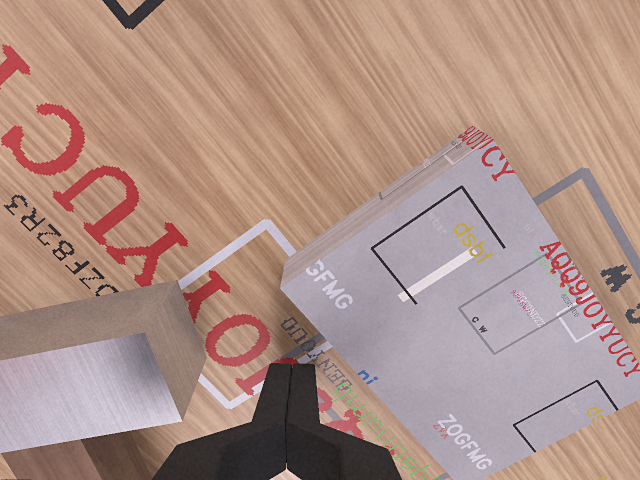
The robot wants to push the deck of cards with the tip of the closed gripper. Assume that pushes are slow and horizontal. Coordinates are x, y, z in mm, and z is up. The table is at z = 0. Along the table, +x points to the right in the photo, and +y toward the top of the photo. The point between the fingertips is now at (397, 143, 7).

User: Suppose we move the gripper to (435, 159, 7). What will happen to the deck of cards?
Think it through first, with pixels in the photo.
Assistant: The push goes from (292, 386) to (421, 343).
In the photo, it goes mostly right.
The center of mass is at (466, 323).
The push's line passes through the center of mass.
Pushing right, through the center of mass, slides it with almost no turn.
Answer: It slides along with almost no turn.
